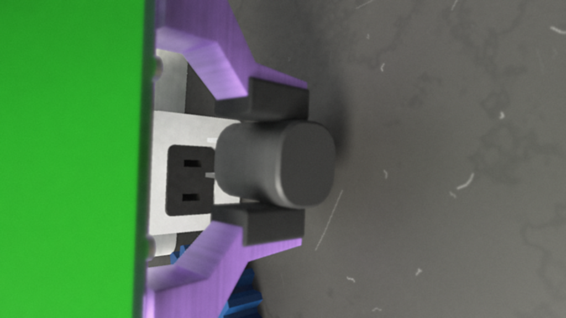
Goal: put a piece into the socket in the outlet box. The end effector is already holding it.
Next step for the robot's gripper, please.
Tilt the piece's tail end 2° farther from the camera, pivoting on its tip. Move the piece 9.1 mm down in the image and 4.1 mm closer to the camera. Then push it straight in.
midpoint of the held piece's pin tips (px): (213, 157)
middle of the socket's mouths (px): (192, 180)
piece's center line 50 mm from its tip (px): (307, 164)
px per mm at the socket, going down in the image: 2.7
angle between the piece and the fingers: 86°
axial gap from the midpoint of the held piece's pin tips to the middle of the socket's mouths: 6.6 mm
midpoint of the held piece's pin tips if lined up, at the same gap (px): (201, 181)
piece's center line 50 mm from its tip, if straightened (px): (312, 162)
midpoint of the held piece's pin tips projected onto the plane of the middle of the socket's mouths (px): (203, 157)
